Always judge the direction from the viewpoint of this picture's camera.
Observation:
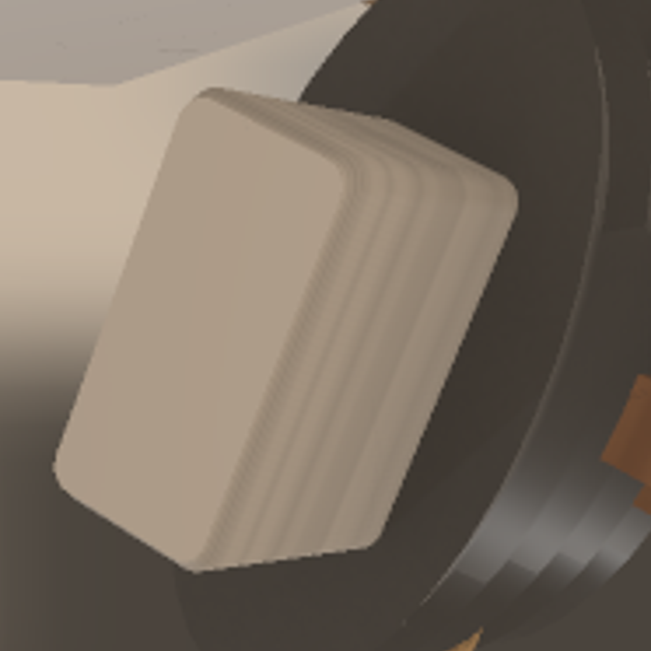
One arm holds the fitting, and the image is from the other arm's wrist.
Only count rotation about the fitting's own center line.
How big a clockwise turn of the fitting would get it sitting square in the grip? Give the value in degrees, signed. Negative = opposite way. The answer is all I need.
-17.0
